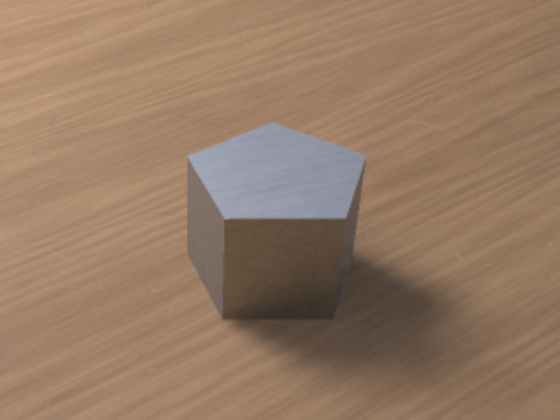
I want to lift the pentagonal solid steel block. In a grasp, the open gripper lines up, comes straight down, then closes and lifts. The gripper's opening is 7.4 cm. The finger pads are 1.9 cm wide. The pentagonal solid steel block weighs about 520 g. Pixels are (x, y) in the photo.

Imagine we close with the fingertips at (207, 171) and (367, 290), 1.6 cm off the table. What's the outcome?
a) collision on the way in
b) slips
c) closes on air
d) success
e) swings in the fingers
d
